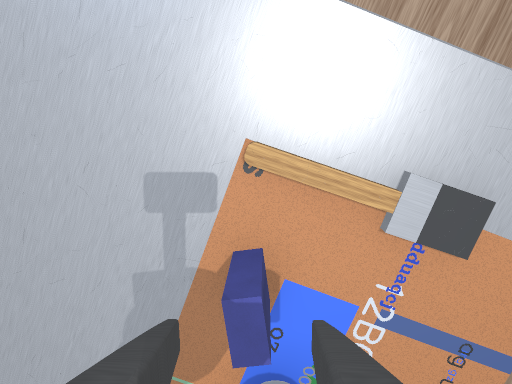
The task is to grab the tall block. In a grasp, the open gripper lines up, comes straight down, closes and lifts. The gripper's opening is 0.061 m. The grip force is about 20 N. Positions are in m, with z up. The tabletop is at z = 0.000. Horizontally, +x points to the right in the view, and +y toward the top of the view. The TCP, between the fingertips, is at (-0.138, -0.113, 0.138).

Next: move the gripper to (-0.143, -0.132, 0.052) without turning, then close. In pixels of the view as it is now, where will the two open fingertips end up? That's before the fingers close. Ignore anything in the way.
(201, 286) and (287, 286)

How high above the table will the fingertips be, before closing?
0.052 m

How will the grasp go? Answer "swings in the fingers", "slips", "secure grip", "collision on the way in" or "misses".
secure grip

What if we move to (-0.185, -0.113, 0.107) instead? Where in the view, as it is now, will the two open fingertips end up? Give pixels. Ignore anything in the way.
(106, 300) and (217, 300)
